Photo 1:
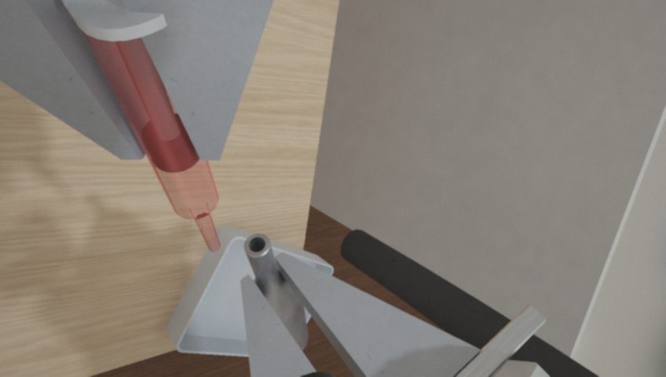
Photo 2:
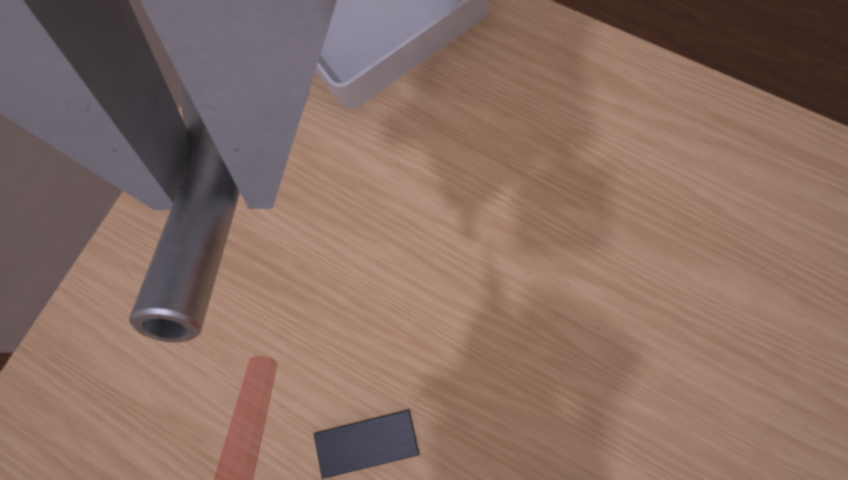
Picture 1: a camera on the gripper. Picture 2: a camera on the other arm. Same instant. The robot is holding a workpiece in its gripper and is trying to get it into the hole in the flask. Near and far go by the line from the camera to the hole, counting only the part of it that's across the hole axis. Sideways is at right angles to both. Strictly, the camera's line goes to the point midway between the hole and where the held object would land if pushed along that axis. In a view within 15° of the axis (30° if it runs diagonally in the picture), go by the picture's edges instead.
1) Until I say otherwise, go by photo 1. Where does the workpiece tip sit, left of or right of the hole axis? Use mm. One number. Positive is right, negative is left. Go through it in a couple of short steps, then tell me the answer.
Tip at (214, 246), hole at (257, 244)
Gap along the axis ≈ 1.5 mm
Pushed straight in, it lands at (215, 248)
Its miss has a component of 39.5 px left
Scale that way ≈ 3.74 px/mm
Offset = 39.5 / 3.74 = 10.6 mm
Final answer: -10.6
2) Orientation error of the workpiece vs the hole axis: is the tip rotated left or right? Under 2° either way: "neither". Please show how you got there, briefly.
Tip at (214, 246)
50 mm back along its center line: (163, 118)
If it were straight, that would be at (145, 119)
The difference has a component of 16.7 px right
At about 6.26 px/mm, that's 16.7 / 6.26 = 2.7 mm
Its back end leans asin(2.7 / 50) = 3° that way, so its tip points left
Final answer: left
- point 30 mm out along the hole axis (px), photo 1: (236, 184)
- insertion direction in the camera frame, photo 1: [-0.01, 0.55, 0.83]
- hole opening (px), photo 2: (164, 328)
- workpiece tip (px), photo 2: (263, 362)
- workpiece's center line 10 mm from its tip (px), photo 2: (241, 449)
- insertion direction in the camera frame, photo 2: [-0.02, -0.79, 0.62]
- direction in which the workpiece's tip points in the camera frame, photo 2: [0.03, -0.76, 0.64]
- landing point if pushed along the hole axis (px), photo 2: (265, 350)
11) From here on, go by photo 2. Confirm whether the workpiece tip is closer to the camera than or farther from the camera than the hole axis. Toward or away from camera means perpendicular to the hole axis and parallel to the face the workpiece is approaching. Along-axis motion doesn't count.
farther
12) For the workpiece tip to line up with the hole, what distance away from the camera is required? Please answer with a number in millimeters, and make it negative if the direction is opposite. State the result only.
-1.4
